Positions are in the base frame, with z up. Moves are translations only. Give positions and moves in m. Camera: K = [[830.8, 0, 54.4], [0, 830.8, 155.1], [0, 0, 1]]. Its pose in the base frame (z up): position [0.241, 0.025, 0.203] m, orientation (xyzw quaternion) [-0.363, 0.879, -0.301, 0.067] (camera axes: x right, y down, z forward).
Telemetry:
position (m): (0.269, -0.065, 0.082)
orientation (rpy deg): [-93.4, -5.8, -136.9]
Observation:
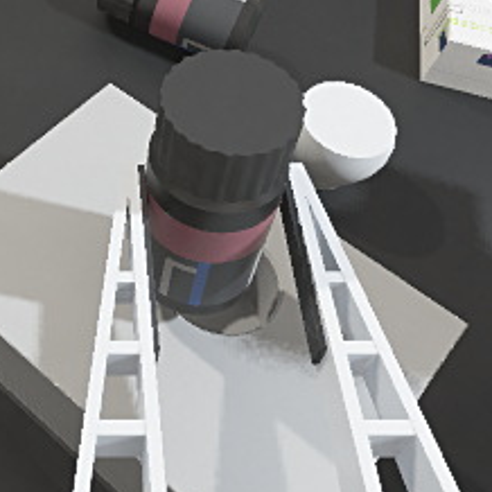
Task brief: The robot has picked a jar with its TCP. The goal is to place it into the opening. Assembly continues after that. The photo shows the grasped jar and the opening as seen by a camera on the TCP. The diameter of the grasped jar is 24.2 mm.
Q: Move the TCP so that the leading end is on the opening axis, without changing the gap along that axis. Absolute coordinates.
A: (0.264, -0.071, 0.082)
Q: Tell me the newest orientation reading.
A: [-93.4, -5.8, -136.9]
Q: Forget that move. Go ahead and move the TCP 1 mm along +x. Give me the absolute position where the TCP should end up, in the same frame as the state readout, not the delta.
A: (0.270, -0.065, 0.082)
